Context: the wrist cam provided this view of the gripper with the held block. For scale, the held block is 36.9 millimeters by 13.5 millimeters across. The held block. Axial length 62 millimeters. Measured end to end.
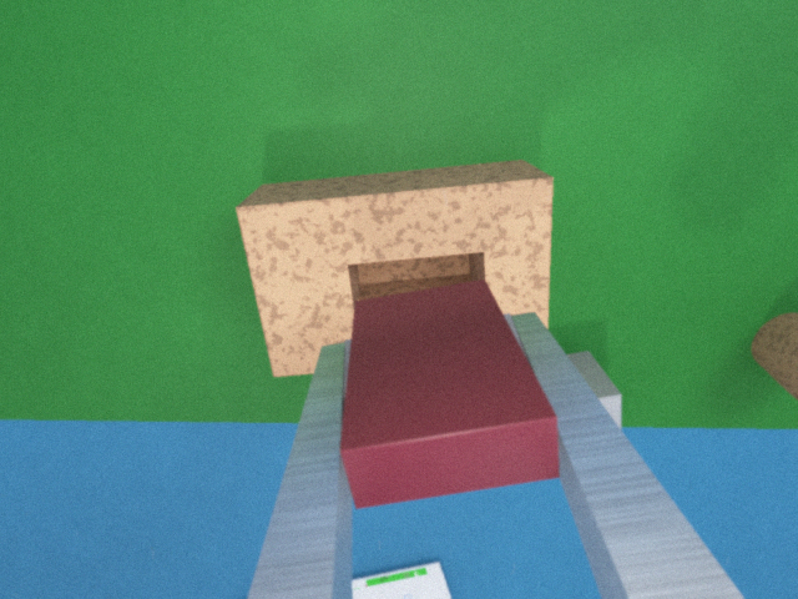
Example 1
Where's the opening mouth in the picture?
(418, 288)

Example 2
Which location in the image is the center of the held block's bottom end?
(423, 311)

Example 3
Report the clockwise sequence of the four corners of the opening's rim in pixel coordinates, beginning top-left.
(347, 264), (484, 251), (485, 310), (355, 322)

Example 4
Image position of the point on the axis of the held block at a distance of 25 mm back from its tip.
(431, 356)

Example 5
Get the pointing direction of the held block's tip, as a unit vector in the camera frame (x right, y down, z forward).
[-0.04, -0.41, 0.91]

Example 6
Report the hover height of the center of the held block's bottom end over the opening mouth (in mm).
23.6

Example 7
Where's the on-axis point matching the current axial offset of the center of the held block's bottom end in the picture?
(423, 319)

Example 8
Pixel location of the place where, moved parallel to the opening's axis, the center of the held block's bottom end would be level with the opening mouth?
(417, 280)

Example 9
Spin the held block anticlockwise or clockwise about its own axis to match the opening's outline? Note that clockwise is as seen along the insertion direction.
clockwise

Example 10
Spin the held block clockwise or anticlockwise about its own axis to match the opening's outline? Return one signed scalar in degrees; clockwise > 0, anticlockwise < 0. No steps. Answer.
4.4

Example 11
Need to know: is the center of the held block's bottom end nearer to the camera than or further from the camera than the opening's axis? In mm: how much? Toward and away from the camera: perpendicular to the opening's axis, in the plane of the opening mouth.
2.6 mm nearer

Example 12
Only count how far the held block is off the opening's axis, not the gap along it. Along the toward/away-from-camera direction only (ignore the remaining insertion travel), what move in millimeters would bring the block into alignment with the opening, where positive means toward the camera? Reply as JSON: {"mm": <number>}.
{"mm": -2.6}

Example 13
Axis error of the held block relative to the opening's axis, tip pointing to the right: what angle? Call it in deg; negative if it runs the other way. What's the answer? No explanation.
-0.5

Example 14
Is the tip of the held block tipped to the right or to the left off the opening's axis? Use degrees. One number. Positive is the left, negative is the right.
0.5

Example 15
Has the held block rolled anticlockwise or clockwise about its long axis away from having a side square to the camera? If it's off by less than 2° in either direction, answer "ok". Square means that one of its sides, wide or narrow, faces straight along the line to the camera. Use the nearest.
ok

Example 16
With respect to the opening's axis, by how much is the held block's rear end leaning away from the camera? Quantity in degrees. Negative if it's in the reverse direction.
0.5

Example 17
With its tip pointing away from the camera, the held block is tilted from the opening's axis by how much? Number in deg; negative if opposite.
-0.5
